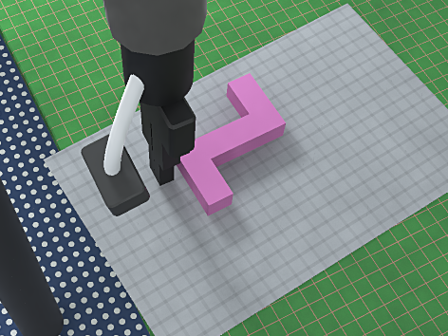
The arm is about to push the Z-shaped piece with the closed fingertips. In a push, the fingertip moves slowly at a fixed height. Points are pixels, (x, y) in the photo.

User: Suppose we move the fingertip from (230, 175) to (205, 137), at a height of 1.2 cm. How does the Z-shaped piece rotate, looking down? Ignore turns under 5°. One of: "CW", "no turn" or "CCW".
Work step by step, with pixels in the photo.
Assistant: In the photo, it goes mostly up.
The center of mass is at (229, 142).
The push's line passes left of the center of mass.
Pushing up, left of the center of mass, turns it clockwise.
Answer: CW
